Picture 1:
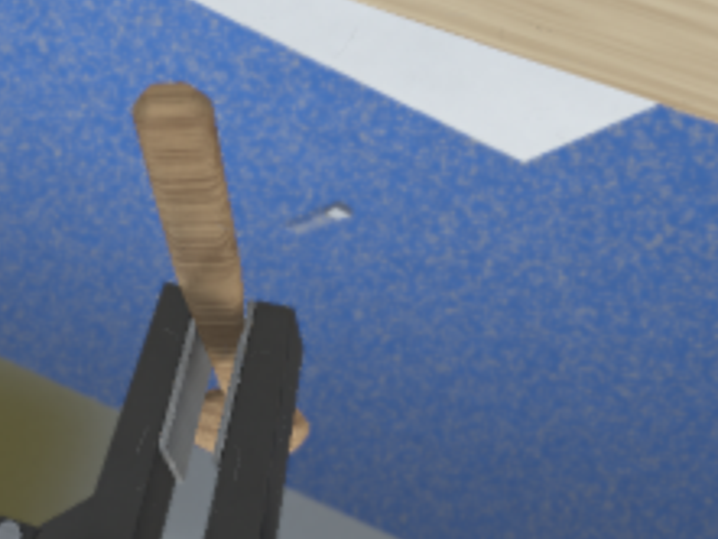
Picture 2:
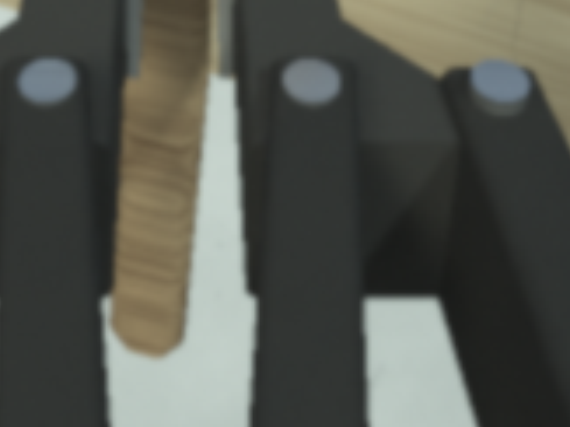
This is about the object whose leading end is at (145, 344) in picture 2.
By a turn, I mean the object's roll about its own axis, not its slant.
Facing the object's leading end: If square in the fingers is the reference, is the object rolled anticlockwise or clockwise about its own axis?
Anticlockwise
